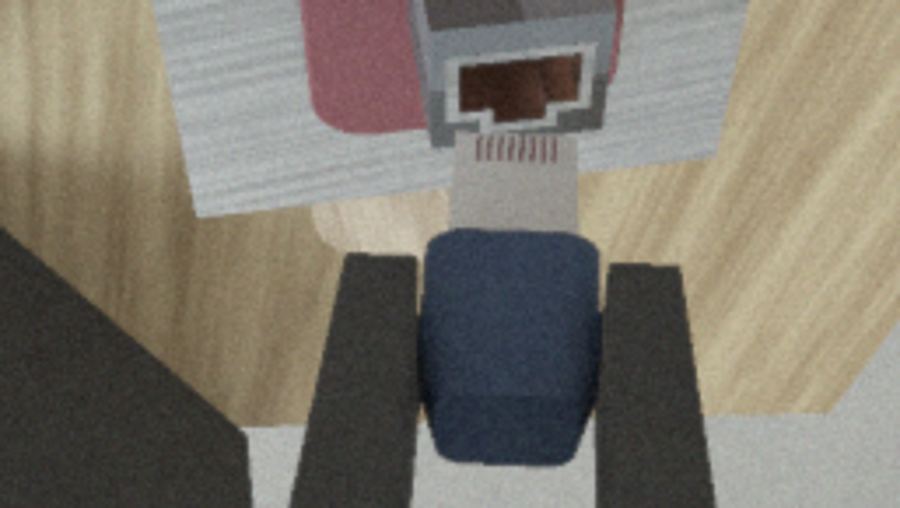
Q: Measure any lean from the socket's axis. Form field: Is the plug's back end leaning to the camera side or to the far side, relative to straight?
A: The back end leans 8° to the camera side.
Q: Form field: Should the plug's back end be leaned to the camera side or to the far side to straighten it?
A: The back end should be leaned 8° to the far side.
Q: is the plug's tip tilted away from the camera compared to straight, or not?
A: yes
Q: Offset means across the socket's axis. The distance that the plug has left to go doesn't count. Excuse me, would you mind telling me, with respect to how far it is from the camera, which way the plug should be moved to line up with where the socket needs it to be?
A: Nearer the camera
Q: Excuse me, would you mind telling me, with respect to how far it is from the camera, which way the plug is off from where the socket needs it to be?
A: Too far from the camera
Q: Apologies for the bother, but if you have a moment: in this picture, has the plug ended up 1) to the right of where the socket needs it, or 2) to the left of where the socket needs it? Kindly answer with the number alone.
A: 2
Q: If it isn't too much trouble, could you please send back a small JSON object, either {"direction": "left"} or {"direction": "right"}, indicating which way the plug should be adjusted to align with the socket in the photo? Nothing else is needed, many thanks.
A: {"direction": "right"}
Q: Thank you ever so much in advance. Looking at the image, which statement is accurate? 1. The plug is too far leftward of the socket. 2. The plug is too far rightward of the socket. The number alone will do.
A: 1
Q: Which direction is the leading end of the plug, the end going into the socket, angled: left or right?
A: right
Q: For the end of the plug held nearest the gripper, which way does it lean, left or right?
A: left
